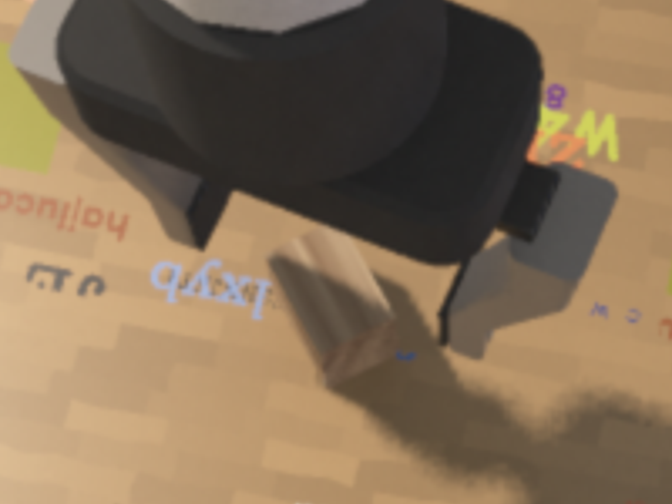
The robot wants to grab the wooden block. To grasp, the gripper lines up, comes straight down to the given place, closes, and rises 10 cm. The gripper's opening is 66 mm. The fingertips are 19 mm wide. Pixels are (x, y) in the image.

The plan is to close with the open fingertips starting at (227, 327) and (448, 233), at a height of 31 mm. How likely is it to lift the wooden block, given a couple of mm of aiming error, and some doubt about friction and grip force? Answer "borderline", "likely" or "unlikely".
borderline
